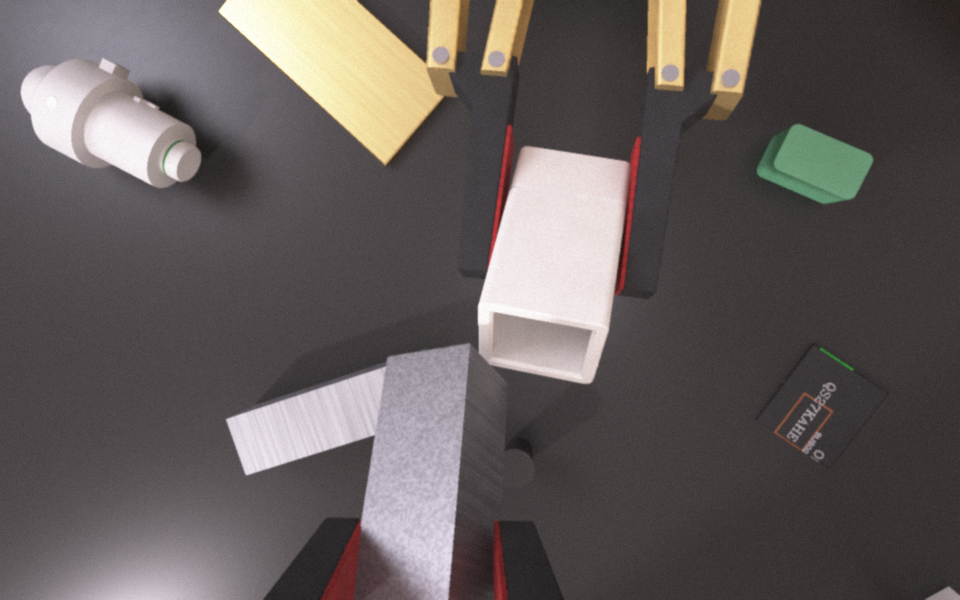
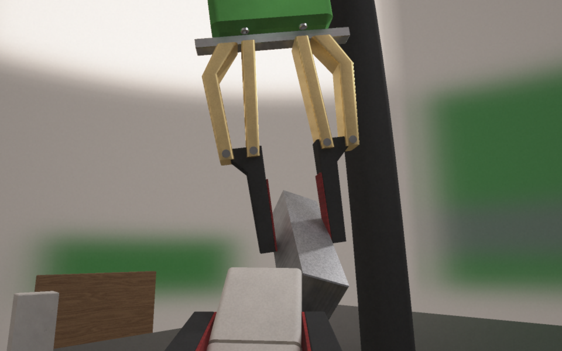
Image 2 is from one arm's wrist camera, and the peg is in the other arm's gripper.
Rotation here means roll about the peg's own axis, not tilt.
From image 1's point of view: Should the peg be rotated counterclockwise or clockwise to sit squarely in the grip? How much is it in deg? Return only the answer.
26 degrees clockwise
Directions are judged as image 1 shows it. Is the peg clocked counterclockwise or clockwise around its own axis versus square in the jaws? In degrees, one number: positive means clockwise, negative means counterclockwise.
-26
